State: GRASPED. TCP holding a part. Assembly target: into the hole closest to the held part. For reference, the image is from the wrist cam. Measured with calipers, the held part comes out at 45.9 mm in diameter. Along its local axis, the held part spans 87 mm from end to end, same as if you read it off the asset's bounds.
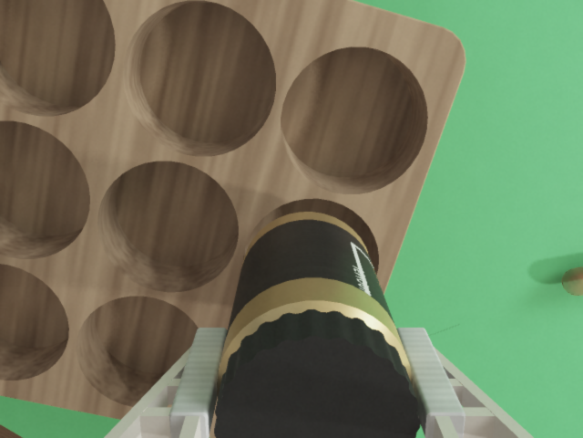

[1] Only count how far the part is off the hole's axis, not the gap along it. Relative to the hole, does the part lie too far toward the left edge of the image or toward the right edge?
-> It lies too far toward the left edge.
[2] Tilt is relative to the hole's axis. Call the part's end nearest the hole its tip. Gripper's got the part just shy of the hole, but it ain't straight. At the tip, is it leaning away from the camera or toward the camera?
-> Away
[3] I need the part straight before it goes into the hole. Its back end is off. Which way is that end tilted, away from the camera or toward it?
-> Toward the camera.
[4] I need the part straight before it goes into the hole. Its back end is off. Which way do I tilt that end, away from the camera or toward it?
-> Away from the camera.
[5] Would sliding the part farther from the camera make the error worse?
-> No
